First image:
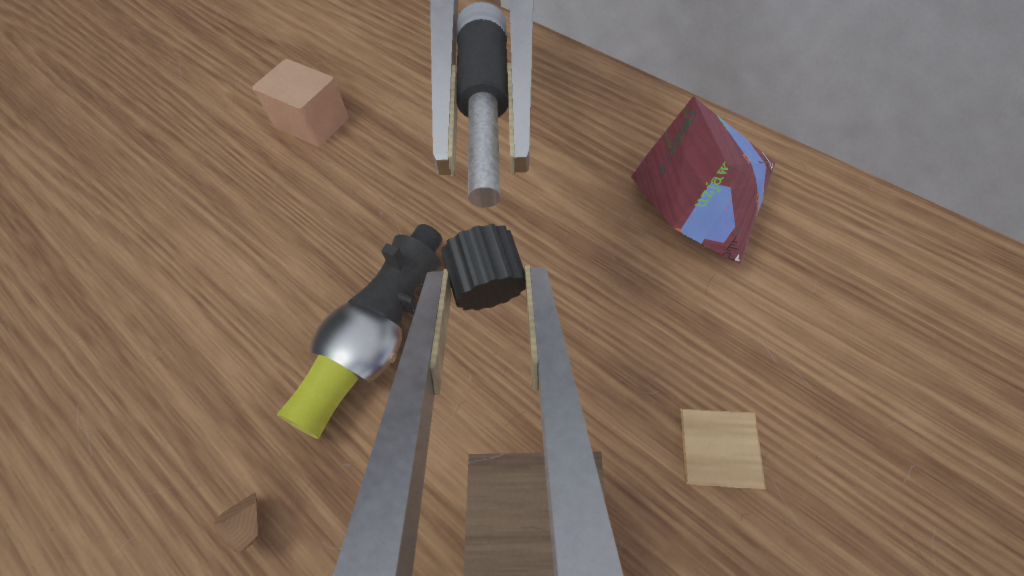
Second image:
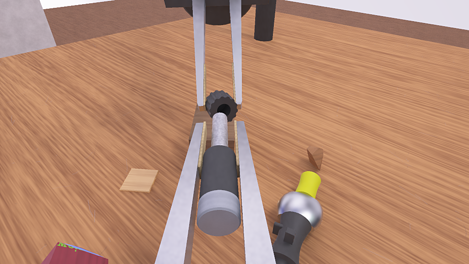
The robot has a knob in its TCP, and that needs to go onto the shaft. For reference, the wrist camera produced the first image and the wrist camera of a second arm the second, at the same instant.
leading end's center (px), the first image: (476, 243)
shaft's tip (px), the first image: (484, 197)
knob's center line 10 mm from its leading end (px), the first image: (487, 278)
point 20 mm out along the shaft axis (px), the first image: (485, 263)
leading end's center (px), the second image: (223, 110)
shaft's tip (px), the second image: (219, 119)
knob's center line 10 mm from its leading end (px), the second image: (219, 105)
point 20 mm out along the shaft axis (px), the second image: (220, 102)
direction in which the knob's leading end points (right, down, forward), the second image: [0.30, 0.40, -0.87]
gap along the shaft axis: 1.27 cm
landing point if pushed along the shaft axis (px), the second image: (224, 121)
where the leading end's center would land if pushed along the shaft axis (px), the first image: (476, 202)
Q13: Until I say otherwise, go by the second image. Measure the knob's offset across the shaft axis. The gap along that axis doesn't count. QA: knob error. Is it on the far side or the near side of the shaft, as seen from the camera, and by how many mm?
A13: Far side, 1.7 mm
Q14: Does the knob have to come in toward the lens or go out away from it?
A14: in
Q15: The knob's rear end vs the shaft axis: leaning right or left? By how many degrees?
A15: left, 15 degrees
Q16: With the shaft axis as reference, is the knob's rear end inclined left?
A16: yes
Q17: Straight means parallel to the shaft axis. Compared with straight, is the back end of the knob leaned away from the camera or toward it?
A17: Away from the camera
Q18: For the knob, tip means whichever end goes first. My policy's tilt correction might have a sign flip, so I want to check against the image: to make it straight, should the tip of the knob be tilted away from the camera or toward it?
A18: The tip should be tilted away from the camera.
